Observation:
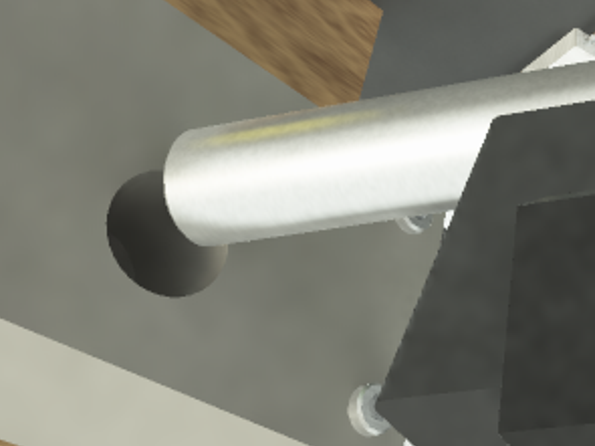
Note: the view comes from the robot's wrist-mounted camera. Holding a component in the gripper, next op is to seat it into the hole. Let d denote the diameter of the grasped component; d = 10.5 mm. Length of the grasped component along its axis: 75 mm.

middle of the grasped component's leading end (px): [197, 188]
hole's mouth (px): [170, 232]
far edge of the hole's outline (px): [219, 207]
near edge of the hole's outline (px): [116, 260]
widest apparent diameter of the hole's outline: 132 px
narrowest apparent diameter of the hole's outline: 115 px
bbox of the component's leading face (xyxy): [163, 137, 228, 239]
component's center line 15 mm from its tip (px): [352, 163]
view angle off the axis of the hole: 37 degrees
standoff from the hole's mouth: 4 mm
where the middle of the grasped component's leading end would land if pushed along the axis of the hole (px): [170, 202]
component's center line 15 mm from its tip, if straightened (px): [309, 131]

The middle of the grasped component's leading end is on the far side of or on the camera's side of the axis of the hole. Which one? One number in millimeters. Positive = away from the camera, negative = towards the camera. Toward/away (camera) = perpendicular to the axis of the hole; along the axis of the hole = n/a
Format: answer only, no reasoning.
+2

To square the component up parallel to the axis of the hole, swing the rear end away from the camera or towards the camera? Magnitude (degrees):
15 degrees towards

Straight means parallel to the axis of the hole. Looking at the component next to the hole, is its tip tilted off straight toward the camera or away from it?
Its tip is tilted off toward the camera.

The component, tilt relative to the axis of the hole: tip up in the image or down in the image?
up
